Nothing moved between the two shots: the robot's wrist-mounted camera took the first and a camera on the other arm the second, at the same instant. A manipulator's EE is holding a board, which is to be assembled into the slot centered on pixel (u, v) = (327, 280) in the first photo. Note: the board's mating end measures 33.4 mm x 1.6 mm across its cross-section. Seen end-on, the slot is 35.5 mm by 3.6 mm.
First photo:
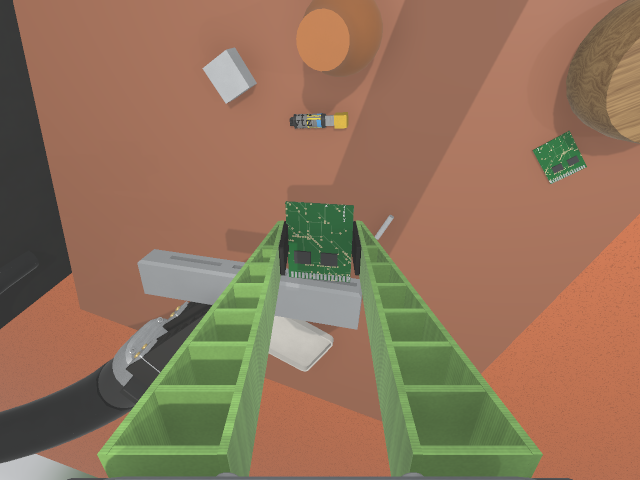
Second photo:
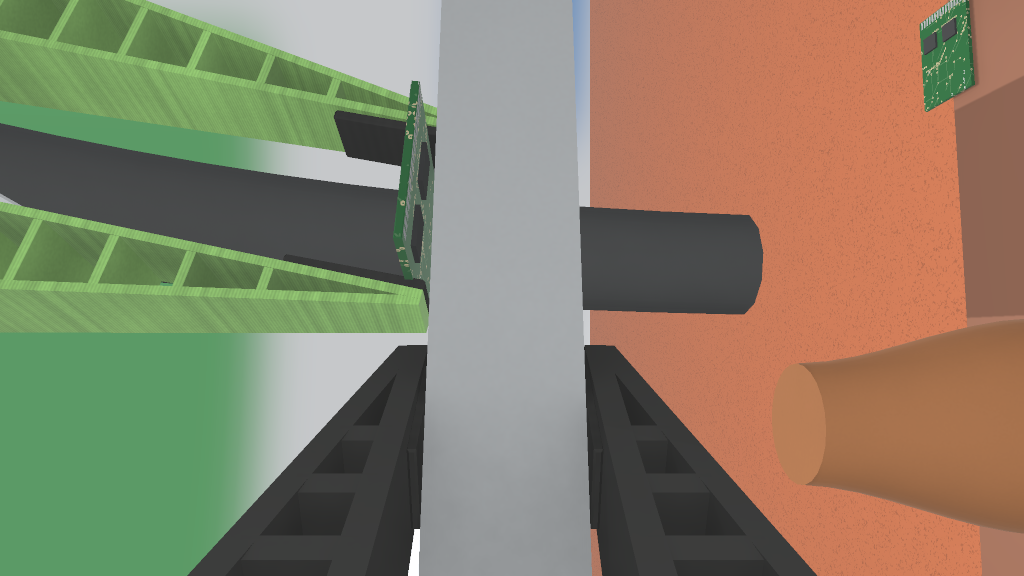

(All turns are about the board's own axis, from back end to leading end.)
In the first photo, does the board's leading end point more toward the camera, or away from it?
away

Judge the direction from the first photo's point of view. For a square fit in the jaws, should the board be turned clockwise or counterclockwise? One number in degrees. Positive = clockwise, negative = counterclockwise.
-9

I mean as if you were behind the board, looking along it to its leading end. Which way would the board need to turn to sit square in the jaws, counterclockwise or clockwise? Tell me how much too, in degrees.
counterclockwise, 9 deg

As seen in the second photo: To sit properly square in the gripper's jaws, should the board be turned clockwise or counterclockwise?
clockwise

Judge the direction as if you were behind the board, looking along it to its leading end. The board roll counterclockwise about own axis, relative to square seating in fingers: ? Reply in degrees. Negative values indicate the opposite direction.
-9
